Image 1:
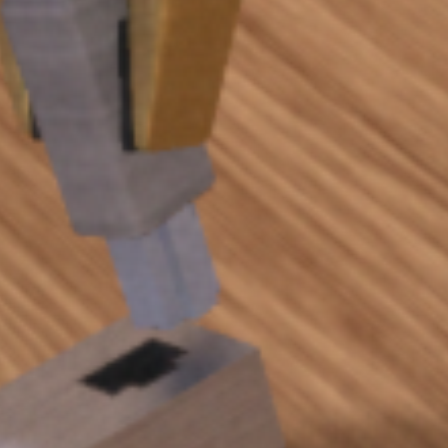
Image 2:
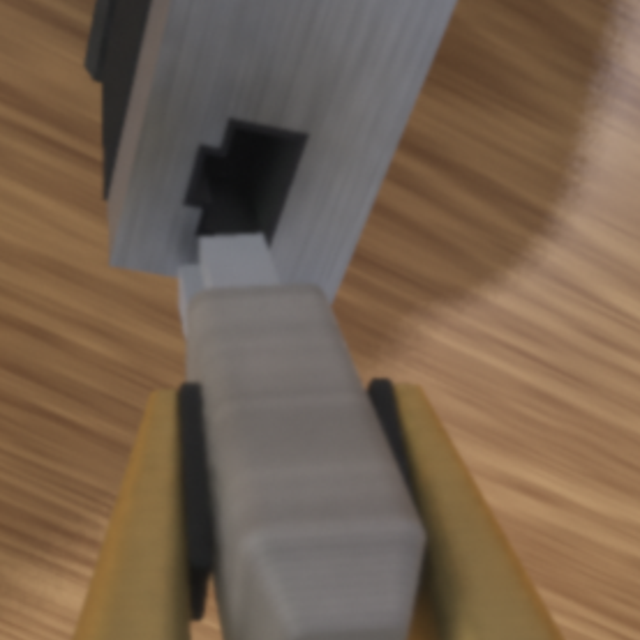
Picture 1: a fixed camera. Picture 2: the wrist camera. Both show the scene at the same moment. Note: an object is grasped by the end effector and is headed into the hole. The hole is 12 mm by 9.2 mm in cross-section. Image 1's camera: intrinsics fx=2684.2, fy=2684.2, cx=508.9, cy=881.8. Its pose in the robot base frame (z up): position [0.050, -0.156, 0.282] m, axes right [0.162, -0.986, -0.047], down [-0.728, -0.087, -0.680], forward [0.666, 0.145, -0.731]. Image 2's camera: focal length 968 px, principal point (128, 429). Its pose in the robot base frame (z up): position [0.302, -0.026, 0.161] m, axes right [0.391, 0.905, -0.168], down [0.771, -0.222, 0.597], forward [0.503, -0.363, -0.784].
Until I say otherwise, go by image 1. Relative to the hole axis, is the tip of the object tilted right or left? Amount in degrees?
Right, 1.2°
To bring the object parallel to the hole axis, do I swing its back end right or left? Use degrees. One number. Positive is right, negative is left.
1.2
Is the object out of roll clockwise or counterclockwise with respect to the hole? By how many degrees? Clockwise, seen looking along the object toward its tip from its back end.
Counterclockwise, 13.6°
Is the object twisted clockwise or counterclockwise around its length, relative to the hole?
Counterclockwise
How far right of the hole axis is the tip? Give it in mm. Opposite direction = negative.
8
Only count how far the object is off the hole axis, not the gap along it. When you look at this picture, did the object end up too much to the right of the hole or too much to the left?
right
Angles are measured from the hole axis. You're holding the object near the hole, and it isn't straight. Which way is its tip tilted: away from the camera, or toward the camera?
toward
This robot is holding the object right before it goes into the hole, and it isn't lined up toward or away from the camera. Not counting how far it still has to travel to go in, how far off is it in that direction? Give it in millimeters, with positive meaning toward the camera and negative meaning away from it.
-5 mm
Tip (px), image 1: (178, 309)
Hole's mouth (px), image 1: (132, 366)
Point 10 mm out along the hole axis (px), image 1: (112, 301)
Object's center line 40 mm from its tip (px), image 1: (89, 29)
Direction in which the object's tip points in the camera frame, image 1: [0.21, 0.78, 0.59]
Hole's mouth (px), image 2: (250, 186)
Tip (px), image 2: (228, 281)
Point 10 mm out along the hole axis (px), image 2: (262, 231)
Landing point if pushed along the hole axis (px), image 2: (224, 262)
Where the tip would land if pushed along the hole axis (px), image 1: (185, 336)
